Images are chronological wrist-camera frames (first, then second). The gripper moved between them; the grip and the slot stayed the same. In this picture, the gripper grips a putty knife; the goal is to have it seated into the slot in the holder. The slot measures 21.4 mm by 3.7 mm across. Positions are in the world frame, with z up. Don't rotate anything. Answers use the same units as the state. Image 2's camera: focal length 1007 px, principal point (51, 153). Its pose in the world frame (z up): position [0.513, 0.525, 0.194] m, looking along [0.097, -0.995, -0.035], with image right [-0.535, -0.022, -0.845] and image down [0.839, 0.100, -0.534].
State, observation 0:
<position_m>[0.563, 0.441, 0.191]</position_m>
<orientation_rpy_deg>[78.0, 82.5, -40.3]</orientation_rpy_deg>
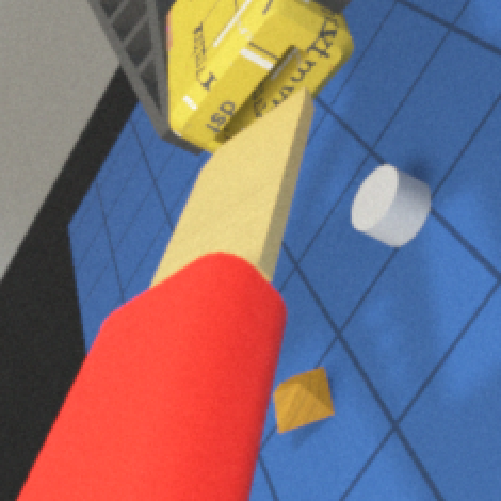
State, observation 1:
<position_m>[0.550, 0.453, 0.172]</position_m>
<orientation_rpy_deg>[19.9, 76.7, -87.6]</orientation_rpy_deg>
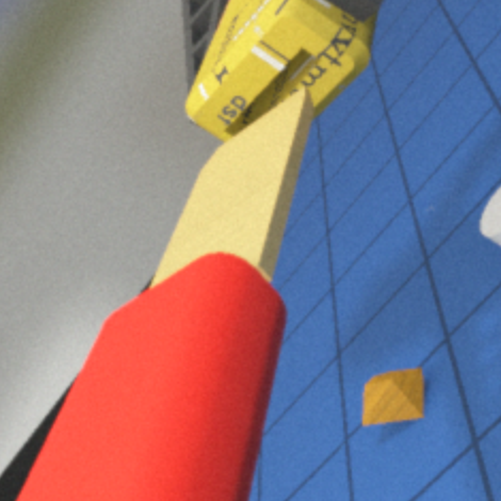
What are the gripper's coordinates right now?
[0.550, 0.453, 0.172]

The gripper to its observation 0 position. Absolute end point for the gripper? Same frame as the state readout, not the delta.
[0.563, 0.441, 0.191]

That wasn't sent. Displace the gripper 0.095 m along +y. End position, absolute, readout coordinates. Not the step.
[0.550, 0.548, 0.172]
